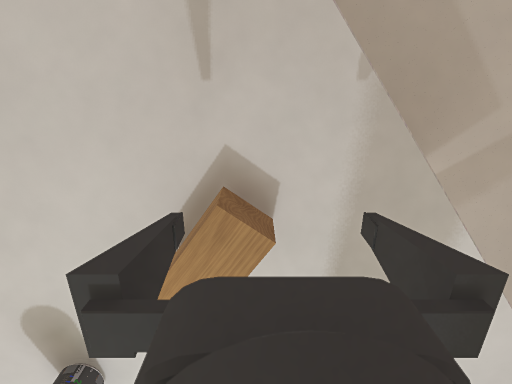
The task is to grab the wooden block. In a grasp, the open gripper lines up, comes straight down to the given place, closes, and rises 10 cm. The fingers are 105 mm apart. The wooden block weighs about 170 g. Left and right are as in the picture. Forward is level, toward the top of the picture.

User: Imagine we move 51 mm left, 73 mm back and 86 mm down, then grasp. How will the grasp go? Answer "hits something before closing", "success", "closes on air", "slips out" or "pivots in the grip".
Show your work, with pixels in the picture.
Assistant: Open fingertips: (160, 251) and (268, 251)
Their height above the table: 9 mm
Way in: clear.
The fingers overlap it by 37 mm from their tips.
Width at the pads: 84 mm
Once gripped, the pads press on it about 20° from head-on.
Weight: about 170 g
Center of mass: (214, 255), 4 mm horizontally from the middle of where it's gripped
The pads can hold that.
Answer: success

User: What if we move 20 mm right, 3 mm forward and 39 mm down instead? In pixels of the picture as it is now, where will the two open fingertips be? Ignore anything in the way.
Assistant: (224, 194) and (370, 194)

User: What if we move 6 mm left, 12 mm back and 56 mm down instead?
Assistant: (195, 204) and (327, 204)
